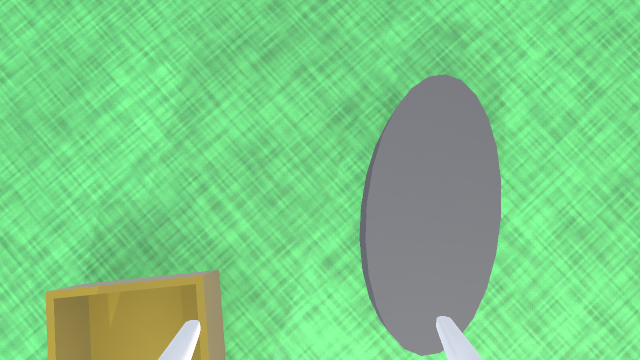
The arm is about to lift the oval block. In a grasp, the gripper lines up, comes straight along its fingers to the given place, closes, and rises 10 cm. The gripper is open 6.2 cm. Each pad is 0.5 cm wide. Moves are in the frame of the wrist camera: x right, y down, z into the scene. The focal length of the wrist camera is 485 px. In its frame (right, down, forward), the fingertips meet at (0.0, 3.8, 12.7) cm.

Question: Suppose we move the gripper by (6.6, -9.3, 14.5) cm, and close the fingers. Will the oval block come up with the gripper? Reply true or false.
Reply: false

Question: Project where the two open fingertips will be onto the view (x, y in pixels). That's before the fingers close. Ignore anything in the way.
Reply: (382, 82) and (492, 81)

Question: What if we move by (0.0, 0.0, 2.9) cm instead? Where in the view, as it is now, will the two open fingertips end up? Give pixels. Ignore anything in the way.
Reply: (222, 299) and (414, 296)

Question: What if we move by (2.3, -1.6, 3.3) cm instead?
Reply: (294, 248) and (481, 246)
